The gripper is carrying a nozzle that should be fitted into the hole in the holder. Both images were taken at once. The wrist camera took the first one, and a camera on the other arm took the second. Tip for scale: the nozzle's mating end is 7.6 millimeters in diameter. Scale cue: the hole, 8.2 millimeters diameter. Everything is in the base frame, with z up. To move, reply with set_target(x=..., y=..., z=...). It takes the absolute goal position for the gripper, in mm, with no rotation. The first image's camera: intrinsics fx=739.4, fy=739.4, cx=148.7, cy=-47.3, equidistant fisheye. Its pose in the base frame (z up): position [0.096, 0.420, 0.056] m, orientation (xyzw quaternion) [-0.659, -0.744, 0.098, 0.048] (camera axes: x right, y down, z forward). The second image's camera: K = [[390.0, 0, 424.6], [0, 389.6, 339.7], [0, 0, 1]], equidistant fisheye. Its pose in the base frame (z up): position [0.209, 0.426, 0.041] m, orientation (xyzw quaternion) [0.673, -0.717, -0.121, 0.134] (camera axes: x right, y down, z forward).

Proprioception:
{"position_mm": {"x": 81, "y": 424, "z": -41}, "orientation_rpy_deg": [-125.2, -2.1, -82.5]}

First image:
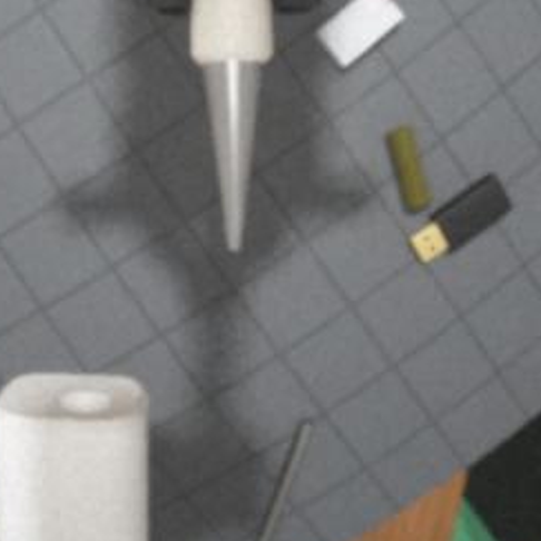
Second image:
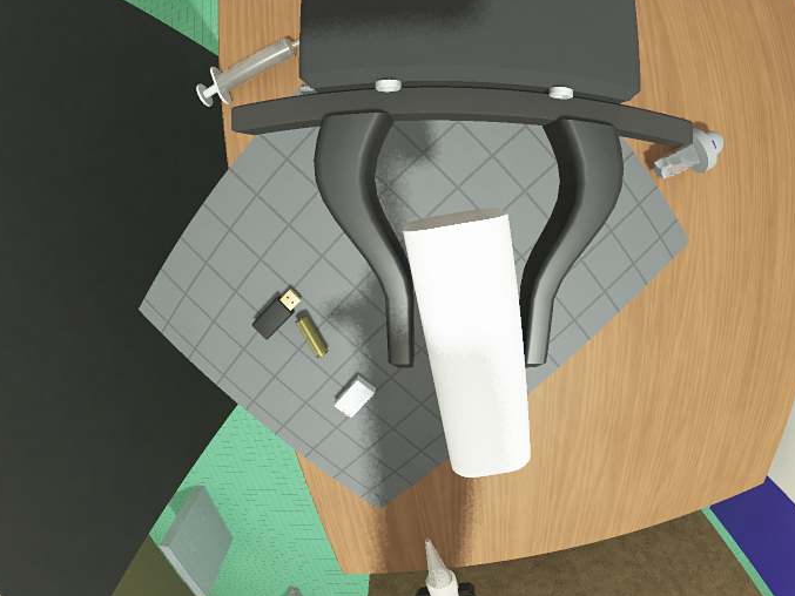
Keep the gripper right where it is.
set_target(x=81, y=424, z=-41)

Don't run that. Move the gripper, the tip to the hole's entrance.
set_target(x=108, y=407, z=-47)
